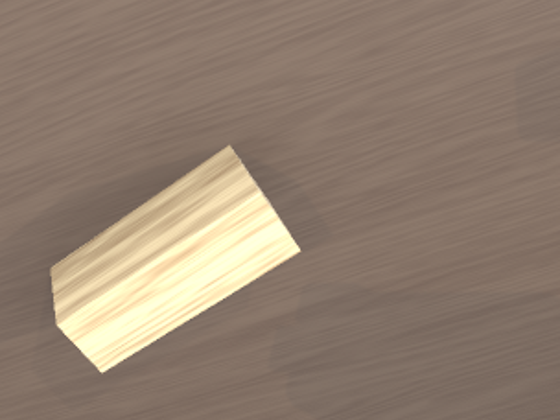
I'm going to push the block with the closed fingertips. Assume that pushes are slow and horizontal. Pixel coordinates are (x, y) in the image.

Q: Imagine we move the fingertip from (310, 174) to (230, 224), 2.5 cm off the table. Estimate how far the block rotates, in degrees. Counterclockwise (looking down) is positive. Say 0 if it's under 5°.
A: 0
